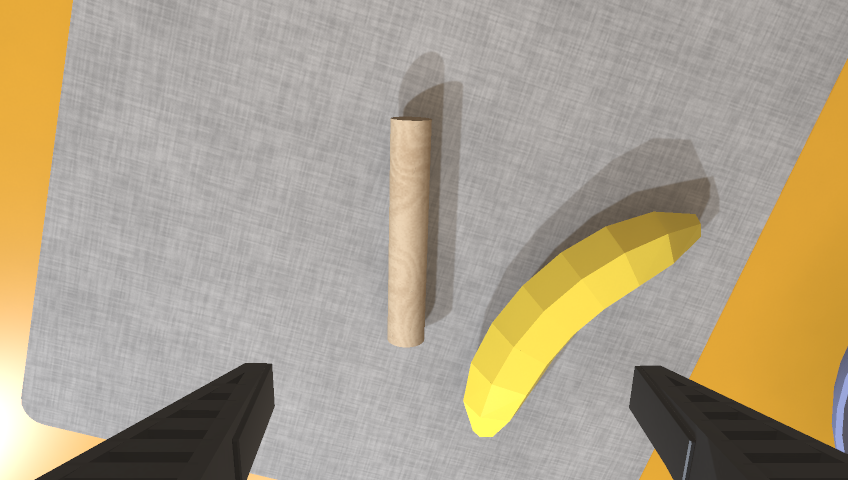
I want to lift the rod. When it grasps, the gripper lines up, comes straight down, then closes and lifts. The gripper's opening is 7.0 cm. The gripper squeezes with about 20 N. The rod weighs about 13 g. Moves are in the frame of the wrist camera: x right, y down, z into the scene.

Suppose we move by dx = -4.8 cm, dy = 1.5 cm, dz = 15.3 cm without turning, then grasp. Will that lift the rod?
No.

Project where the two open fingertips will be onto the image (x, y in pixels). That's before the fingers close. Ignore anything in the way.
(253, 333) and (408, 334)

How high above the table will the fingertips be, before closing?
0.5 cm

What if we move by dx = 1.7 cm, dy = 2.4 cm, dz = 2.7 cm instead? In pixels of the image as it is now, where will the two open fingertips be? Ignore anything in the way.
(375, 455) and (664, 455)

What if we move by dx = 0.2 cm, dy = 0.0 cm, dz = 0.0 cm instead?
(281, 384) and (639, 386)

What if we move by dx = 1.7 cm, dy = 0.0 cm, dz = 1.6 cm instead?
(371, 367) and (683, 368)

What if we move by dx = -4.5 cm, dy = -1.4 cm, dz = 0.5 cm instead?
(58, 310) and (404, 313)

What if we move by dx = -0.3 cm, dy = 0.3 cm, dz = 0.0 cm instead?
(259, 399) and (617, 400)

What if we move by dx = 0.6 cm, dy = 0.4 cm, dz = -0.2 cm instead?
(303, 405) and (665, 407)

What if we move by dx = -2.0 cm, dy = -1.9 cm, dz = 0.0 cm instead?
(171, 287) and (530, 291)
